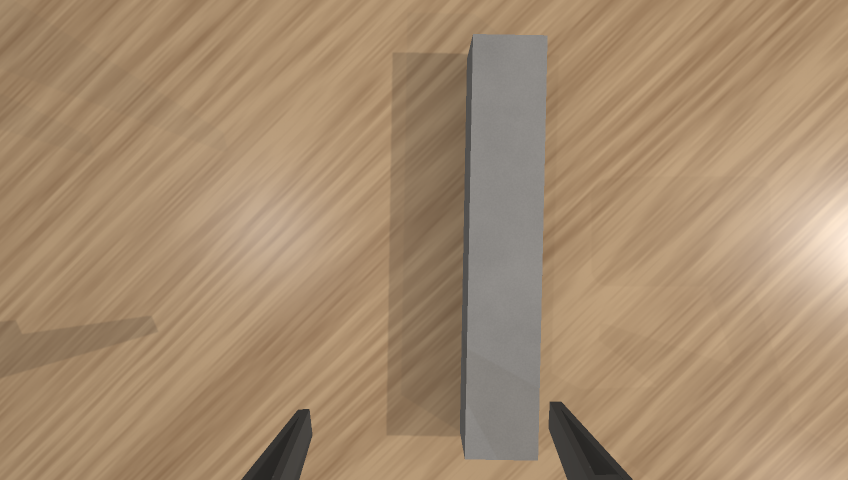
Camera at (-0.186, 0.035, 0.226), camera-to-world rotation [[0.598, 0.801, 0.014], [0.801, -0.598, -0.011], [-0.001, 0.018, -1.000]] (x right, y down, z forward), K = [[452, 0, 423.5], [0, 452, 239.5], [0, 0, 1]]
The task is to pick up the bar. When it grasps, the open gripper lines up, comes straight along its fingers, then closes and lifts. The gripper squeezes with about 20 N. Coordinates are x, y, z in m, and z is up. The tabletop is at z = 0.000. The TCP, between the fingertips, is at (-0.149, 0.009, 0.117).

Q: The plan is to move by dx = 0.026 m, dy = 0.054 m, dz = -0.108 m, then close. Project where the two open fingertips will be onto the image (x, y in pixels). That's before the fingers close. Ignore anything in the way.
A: (488, 304) and (608, 300)

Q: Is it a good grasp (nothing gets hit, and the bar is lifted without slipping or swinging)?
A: No
